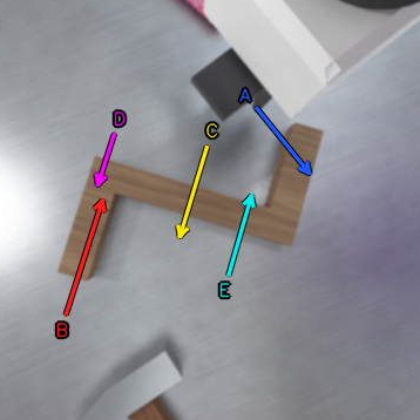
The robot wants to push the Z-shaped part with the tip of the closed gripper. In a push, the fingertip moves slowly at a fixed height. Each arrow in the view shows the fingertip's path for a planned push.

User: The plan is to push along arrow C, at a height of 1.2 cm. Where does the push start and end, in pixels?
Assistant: From (207, 146) to (180, 236)

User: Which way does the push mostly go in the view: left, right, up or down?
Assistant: down

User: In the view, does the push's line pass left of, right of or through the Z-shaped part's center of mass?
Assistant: Through it

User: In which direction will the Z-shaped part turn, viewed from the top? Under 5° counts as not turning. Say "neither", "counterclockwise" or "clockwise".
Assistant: neither
